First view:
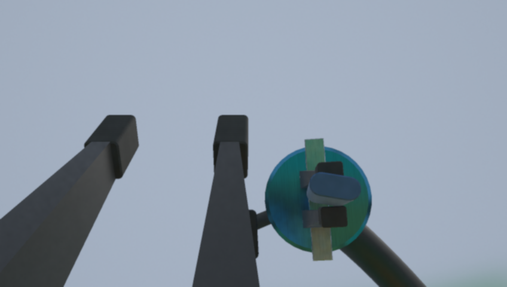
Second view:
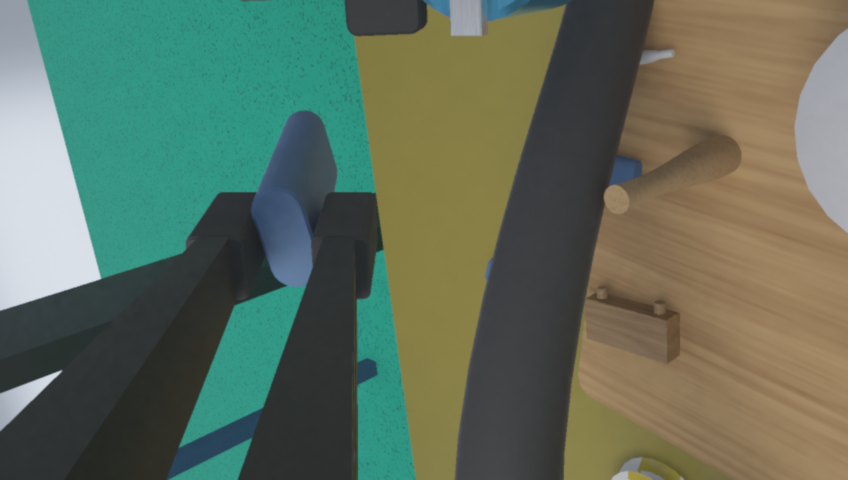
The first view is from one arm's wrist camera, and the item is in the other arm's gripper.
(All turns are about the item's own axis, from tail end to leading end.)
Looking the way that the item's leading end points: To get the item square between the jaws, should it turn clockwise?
Yes
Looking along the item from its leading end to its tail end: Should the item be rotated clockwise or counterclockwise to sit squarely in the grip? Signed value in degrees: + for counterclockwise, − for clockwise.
13
